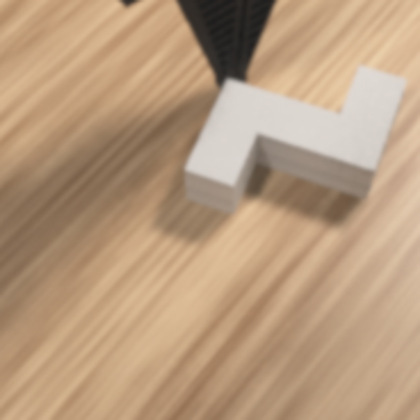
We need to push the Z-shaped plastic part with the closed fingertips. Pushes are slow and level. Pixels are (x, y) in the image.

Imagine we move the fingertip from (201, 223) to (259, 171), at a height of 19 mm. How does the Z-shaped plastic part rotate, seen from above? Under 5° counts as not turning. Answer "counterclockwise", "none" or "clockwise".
none
